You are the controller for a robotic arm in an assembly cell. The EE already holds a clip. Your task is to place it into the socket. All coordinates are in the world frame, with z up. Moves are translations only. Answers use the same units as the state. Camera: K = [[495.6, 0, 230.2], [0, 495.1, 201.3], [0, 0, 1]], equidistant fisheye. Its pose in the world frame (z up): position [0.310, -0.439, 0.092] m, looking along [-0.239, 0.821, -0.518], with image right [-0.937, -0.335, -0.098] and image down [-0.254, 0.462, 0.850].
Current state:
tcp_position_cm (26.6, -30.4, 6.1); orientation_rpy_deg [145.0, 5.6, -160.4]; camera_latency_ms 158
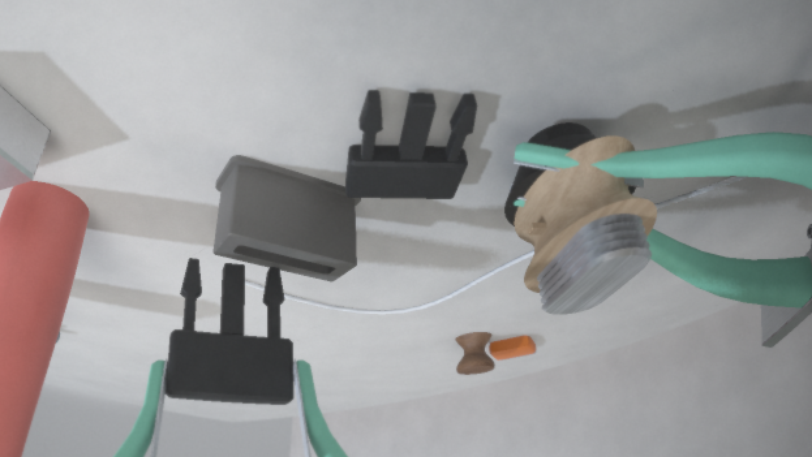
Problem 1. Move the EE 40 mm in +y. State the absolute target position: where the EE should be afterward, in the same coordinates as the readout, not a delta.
(26.6, -26.4, 6.1)
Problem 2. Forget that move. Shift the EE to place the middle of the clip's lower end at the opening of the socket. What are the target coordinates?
(25.2, -31.2, 5.9)
